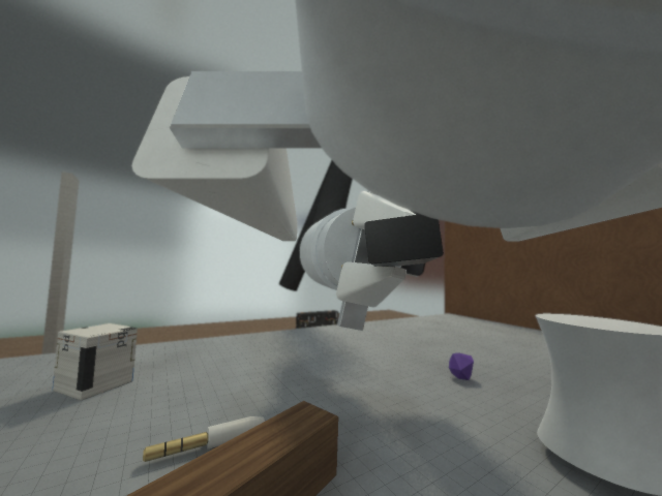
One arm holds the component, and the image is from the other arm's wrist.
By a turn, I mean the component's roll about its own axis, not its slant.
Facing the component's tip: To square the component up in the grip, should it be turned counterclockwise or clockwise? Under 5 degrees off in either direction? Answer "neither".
clockwise
